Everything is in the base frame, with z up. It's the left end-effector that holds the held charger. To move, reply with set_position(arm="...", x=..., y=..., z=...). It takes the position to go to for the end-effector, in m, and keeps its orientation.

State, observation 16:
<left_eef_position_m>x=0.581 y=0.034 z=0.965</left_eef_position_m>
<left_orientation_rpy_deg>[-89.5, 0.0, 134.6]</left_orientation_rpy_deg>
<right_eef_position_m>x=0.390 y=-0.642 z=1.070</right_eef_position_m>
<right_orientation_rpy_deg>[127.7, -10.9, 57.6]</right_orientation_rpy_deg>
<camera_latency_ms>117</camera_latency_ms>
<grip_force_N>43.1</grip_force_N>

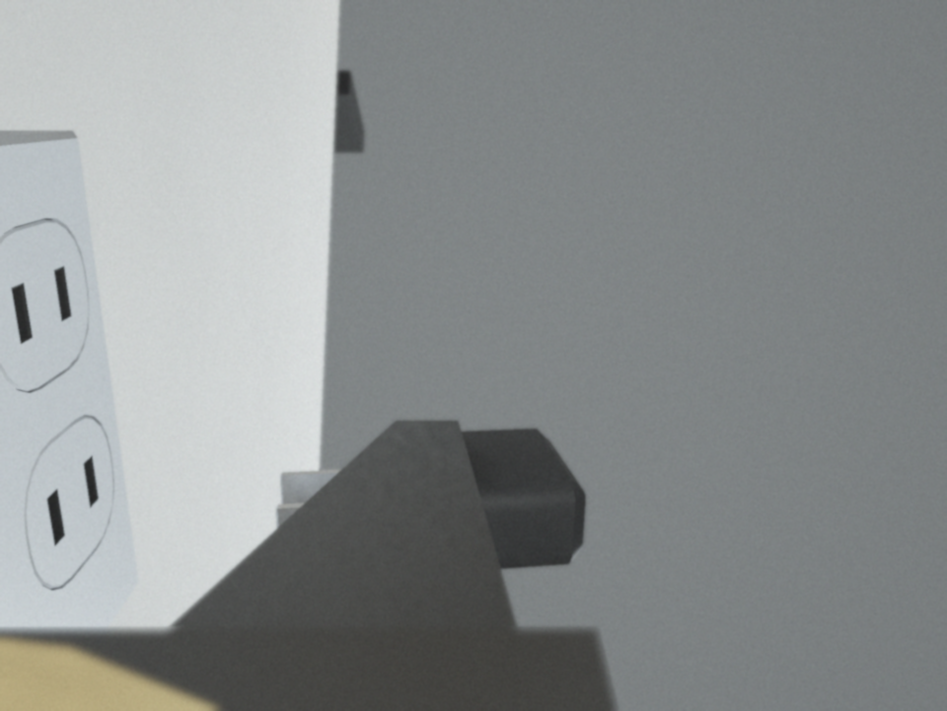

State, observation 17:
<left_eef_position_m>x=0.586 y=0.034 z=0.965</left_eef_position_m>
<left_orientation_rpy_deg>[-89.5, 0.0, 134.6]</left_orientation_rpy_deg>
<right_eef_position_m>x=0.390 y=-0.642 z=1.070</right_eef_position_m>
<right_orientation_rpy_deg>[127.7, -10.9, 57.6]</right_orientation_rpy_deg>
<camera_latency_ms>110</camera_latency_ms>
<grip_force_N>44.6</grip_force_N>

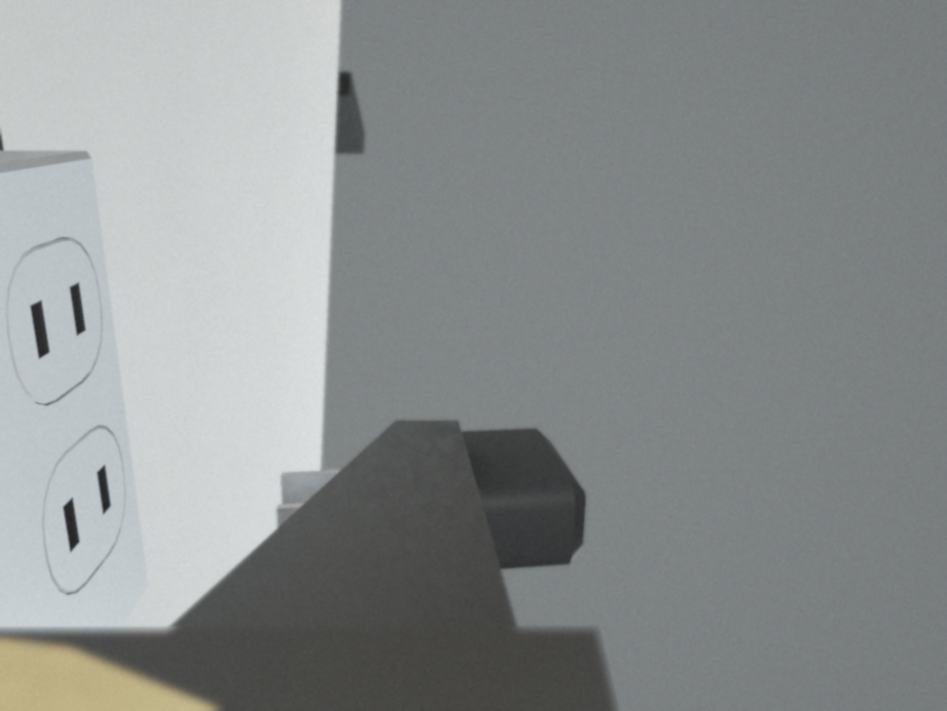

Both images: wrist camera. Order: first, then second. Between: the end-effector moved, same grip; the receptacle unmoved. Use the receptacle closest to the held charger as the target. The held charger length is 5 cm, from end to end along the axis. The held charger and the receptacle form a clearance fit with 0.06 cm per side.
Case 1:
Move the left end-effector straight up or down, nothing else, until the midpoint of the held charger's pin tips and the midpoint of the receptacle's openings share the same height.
set_position(arm="left", x=0.586, y=0.034, z=0.932)
